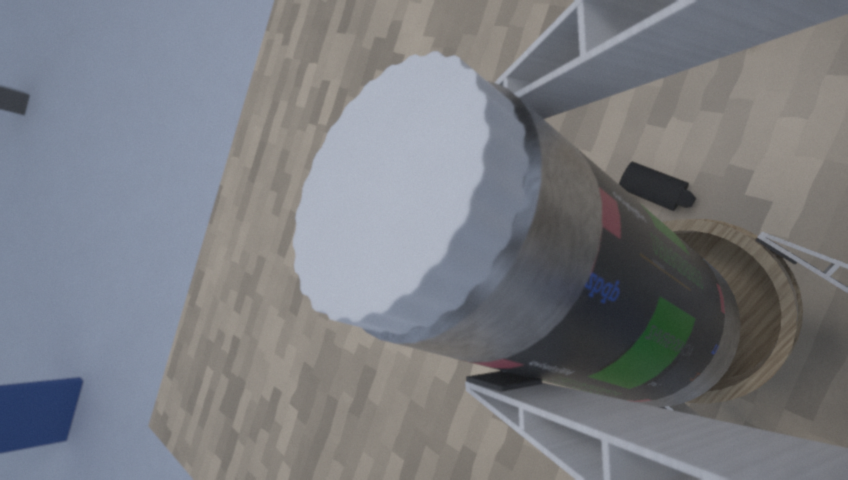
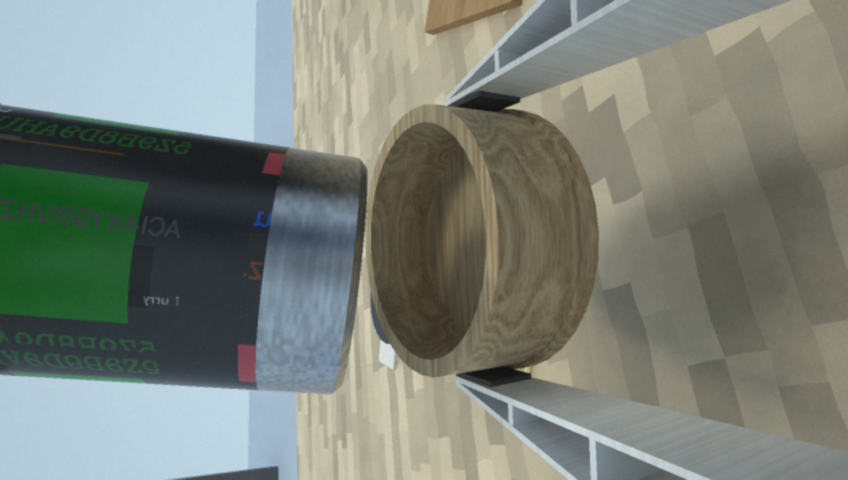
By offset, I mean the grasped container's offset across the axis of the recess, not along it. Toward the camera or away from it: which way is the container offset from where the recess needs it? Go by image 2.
Away
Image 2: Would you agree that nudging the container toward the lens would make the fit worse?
No
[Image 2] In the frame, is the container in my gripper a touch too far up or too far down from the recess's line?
down
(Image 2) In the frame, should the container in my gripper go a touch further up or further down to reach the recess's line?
up
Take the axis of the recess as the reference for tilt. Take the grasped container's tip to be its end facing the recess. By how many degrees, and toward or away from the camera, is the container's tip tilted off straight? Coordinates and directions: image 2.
18 degrees, toward the camera.
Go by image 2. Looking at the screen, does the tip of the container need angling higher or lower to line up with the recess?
Higher
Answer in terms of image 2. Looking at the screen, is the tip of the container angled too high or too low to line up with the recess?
Too low
